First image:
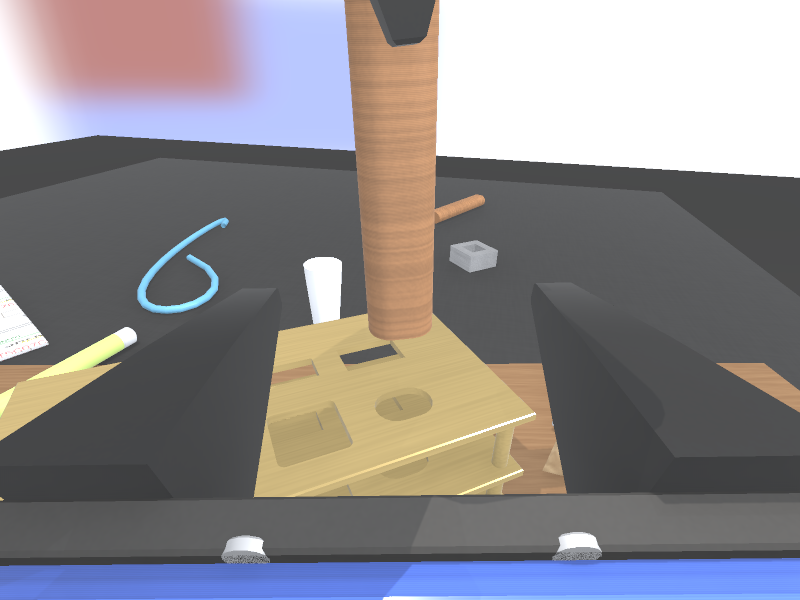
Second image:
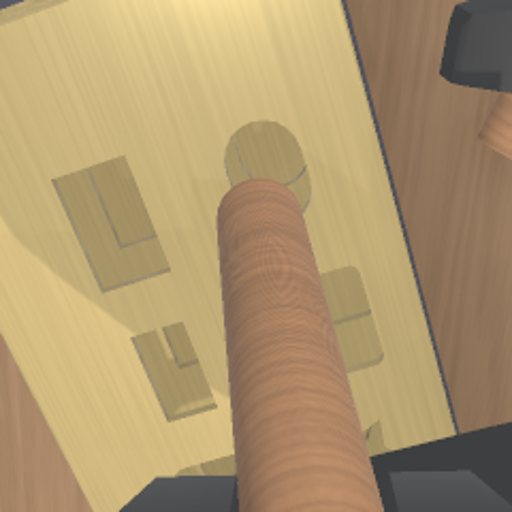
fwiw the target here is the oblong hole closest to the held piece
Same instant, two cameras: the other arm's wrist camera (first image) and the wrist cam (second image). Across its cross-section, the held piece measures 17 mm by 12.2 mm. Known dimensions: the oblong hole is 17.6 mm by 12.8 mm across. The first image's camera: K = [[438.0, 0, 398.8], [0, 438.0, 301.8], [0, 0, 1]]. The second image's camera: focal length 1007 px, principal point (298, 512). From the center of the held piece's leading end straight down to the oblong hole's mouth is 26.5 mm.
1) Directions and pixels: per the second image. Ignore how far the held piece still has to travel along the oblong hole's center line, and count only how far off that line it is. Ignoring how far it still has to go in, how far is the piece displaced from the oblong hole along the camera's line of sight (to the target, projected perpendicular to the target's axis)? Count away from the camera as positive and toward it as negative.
+2 mm
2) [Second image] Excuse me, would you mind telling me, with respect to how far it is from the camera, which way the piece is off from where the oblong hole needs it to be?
Too far from the camera
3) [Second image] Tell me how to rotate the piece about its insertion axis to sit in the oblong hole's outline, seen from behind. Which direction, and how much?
Counterclockwise, 16 degrees
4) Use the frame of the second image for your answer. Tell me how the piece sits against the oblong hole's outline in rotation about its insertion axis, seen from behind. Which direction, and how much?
Clockwise, 16 degrees
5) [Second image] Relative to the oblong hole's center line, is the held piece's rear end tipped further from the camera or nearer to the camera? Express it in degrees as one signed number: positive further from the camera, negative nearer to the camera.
3
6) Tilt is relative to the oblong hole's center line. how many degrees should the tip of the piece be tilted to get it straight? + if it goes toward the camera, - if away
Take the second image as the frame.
-3°
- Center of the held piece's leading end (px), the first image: (400, 325)
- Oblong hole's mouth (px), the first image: (403, 403)
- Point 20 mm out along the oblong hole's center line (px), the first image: (406, 347)
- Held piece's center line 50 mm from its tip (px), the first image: (395, 128)
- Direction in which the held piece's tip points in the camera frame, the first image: [0.02, 0.84, 0.55]
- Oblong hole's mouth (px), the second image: (268, 175)
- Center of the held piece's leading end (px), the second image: (260, 237)
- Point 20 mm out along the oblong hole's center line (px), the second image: (266, 212)
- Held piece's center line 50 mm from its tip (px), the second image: (291, 418)
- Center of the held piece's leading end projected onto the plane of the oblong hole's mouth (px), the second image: (263, 185)
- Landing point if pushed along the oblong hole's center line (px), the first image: (398, 401)
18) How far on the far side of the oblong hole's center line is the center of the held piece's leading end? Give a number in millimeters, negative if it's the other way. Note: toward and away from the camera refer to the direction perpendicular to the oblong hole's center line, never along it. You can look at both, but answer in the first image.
1
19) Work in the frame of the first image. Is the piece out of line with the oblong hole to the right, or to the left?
left
